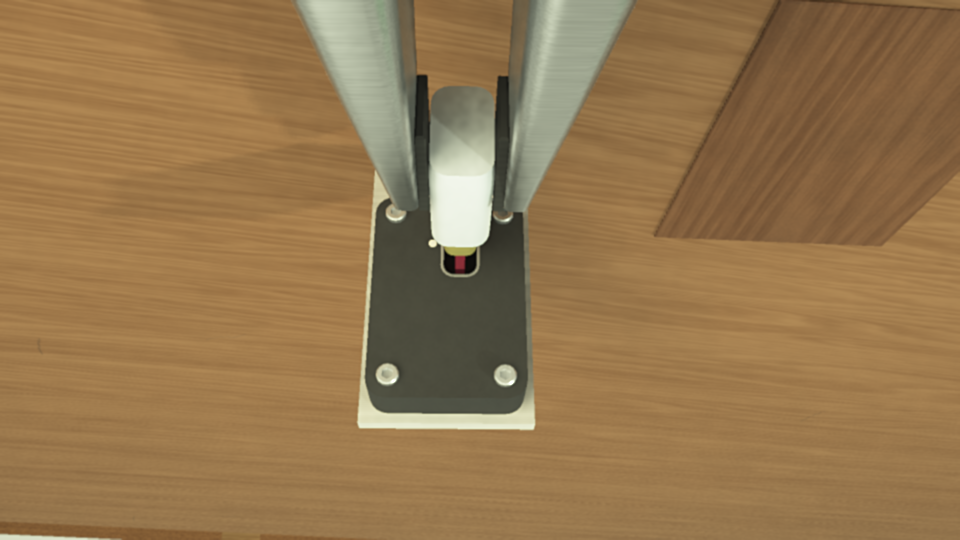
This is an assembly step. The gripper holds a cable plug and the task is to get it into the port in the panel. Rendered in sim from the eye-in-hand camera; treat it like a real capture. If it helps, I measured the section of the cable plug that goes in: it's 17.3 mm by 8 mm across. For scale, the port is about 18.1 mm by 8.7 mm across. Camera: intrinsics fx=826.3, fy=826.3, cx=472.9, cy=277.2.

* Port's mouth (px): (460, 244)
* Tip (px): (460, 223)
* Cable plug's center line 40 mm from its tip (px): (462, 142)
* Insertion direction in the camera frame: [-0.02, 0.46, 0.89]
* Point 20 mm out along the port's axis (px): (460, 202)
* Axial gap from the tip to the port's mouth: 10.9 mm
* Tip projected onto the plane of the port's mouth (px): (460, 245)
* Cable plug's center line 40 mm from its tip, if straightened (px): (461, 122)
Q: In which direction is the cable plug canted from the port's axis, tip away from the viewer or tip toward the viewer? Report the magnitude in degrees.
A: Away, 6.8 degrees
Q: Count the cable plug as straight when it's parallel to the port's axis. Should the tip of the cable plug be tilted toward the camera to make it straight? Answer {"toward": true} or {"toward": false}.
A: {"toward": true}
